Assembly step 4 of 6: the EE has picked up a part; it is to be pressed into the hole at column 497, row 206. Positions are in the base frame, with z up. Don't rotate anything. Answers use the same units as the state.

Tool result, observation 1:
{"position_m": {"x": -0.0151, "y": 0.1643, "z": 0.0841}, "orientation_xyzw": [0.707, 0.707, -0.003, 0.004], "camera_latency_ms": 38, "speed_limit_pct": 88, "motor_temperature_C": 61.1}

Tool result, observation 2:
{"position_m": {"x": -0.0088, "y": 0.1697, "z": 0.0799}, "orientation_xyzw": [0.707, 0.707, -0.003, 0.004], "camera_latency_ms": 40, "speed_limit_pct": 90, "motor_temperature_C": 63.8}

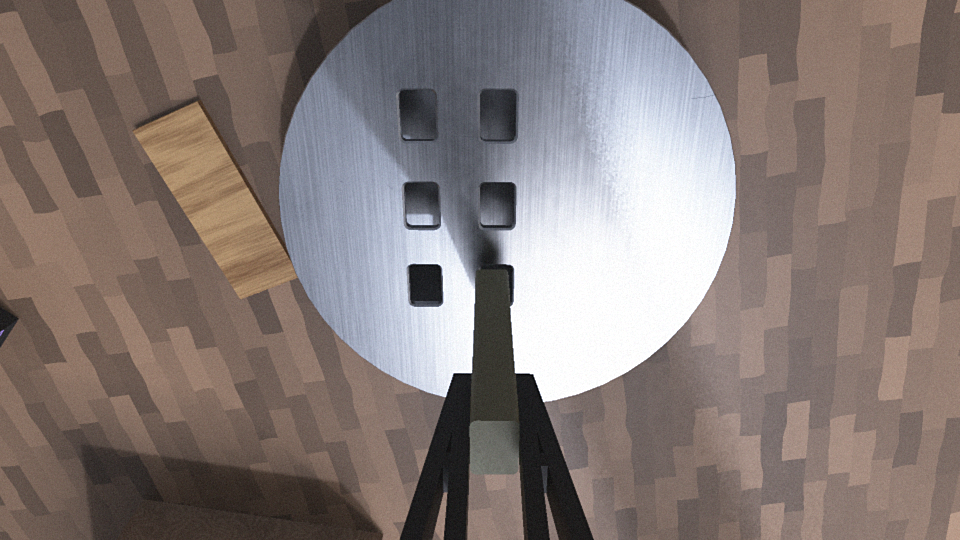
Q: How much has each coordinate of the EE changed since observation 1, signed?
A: {"x": 0.0063, "y": 0.0054, "z": -0.0042}
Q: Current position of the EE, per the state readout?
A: {"x": -0.0088, "y": 0.1697, "z": 0.0799}
